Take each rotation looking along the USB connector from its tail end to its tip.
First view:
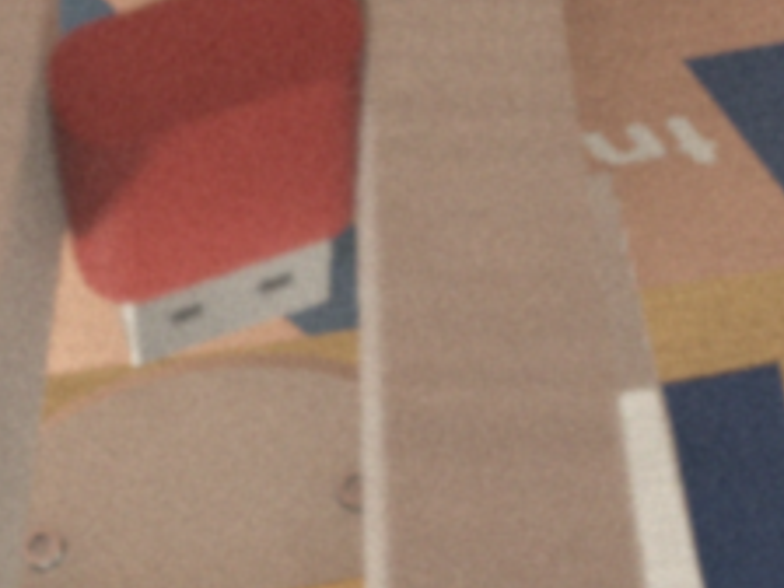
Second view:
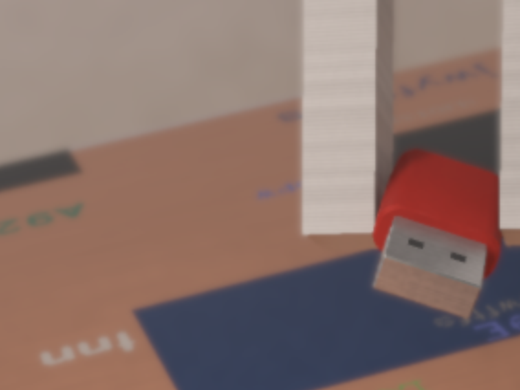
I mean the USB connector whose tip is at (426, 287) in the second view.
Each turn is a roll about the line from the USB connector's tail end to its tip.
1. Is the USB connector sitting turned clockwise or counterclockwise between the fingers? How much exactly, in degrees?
counterclockwise, 21.2°
